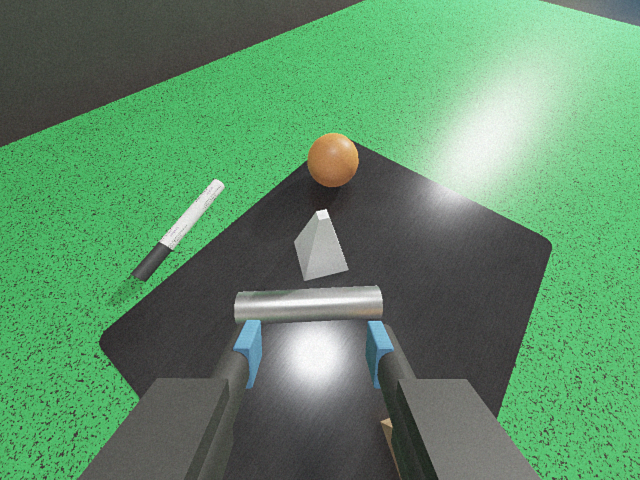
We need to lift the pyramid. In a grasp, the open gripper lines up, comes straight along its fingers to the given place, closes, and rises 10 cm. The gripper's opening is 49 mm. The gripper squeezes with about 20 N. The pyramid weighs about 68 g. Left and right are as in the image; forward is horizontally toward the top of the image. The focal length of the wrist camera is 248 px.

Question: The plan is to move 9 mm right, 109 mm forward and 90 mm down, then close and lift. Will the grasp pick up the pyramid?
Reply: Yes.
